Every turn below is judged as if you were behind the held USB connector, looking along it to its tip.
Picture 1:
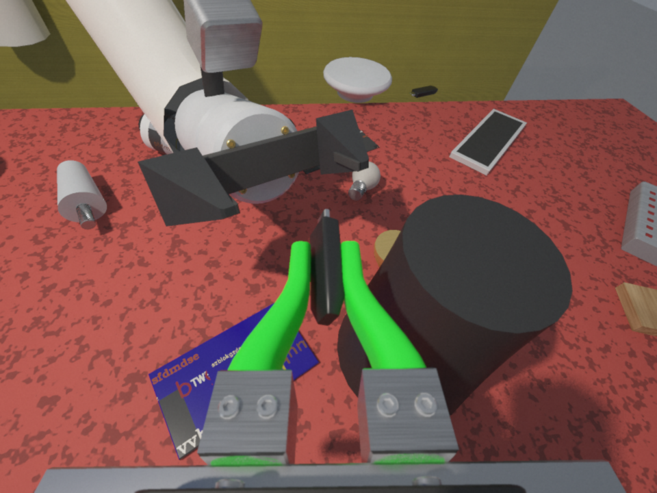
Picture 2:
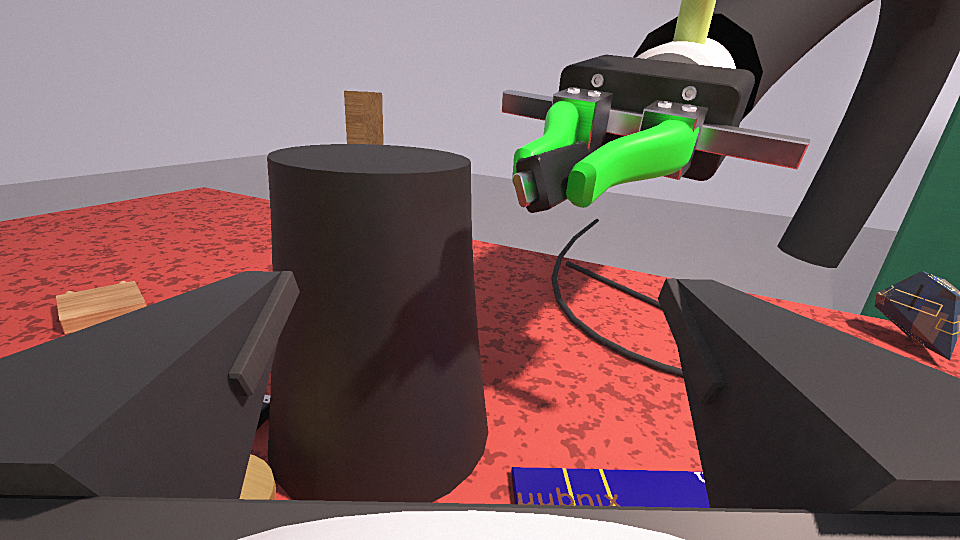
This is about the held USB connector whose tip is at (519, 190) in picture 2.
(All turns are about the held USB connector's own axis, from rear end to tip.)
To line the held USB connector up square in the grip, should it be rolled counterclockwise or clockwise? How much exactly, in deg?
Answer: Counterclockwise, 25.5°
